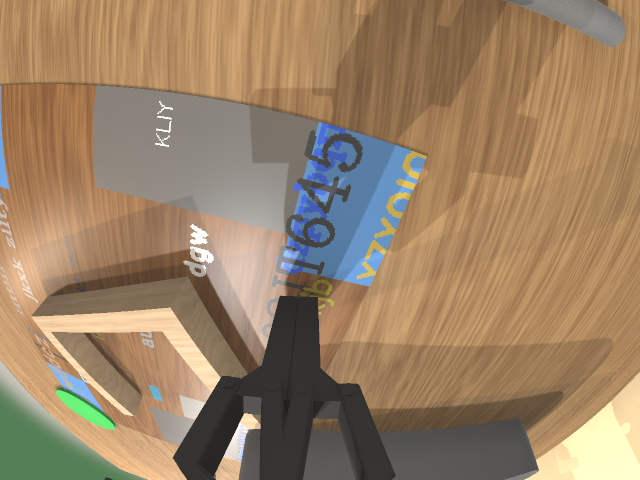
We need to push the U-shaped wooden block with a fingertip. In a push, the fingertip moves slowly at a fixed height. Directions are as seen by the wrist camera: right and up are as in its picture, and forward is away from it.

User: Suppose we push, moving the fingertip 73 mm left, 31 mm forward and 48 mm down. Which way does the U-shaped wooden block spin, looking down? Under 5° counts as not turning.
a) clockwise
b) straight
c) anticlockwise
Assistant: a

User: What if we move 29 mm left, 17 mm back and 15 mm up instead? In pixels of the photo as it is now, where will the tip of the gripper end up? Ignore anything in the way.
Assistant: [226, 281]
